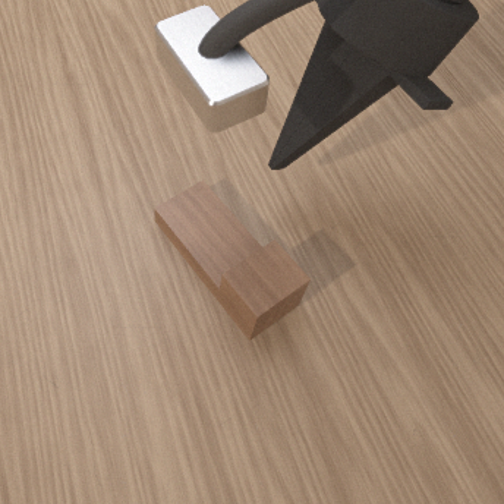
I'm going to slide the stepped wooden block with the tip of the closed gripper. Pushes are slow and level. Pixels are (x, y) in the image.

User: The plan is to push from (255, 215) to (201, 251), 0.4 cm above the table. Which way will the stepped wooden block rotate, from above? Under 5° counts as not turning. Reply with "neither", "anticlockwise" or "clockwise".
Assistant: anticlockwise
